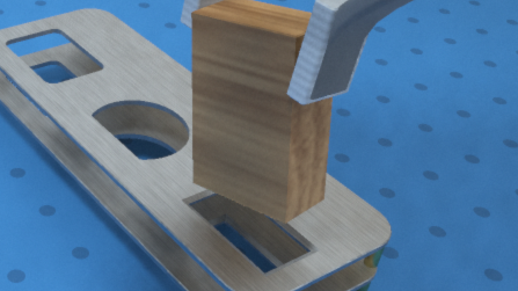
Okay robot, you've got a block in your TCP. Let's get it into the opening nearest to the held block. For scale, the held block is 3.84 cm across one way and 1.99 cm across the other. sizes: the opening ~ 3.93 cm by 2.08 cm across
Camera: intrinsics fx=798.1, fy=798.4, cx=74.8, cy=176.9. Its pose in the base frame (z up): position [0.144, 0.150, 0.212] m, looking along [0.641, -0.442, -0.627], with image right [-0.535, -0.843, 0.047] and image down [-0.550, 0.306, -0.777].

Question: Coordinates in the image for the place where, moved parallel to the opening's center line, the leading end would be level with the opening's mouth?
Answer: (248, 224)
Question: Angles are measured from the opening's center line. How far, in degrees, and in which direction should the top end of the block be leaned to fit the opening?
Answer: 10.0° to the right
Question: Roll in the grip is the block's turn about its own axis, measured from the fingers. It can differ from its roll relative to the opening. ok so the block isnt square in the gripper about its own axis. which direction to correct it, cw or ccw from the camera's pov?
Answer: cw
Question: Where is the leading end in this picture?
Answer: (256, 192)
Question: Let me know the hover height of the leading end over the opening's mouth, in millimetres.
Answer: 14.4 mm
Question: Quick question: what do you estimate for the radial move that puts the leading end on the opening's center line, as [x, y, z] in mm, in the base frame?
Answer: [-0.1, 0.1, 0.0]
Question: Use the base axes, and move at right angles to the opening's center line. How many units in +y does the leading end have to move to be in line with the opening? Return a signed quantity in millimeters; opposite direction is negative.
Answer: 0.1
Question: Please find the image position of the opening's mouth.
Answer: (248, 224)
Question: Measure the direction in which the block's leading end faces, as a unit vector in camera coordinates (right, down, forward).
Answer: [0.08, 0.88, 0.48]
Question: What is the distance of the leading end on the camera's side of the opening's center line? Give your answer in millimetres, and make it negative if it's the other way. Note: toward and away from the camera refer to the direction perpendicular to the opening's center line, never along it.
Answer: -0.1
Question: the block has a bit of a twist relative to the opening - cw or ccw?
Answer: ccw
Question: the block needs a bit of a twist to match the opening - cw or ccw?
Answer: cw
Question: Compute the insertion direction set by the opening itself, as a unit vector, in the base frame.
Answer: [0.00, 0.00, -1.00]
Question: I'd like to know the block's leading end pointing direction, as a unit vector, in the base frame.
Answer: [-0.22, -0.01, -0.98]
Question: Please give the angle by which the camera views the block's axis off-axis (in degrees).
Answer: 60.2 deg
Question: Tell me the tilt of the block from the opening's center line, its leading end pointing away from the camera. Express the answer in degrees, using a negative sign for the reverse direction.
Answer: -7.6
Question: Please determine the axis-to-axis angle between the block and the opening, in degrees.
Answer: 12.6 deg
